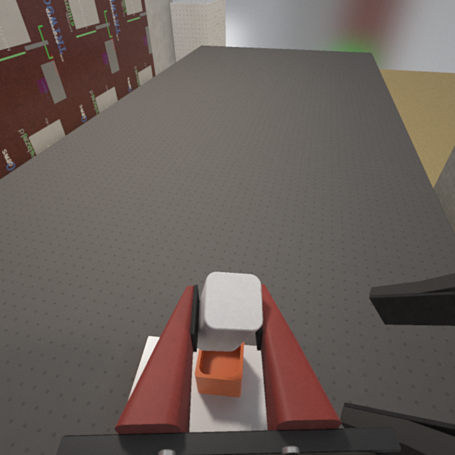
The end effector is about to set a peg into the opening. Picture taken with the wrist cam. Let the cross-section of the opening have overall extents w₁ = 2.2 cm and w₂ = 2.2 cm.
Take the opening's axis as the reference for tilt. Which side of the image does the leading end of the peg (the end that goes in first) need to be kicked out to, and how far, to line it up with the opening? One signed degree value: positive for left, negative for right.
-9°

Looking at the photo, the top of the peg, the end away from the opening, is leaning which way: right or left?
right

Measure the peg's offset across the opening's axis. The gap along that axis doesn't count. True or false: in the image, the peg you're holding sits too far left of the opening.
True

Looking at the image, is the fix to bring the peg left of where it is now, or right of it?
The fix is to bring it right.

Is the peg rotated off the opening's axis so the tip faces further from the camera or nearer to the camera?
further

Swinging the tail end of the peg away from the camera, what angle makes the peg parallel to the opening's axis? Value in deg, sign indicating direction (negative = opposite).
19

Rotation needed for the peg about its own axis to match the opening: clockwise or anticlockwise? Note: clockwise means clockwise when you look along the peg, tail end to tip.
clockwise

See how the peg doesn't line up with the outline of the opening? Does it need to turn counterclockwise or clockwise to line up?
clockwise
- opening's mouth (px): [220, 355]
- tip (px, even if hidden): [216, 327]
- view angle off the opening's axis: 27 degrees
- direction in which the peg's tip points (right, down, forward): [-0.17, 0.51, 0.84]
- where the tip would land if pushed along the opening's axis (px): [218, 355]
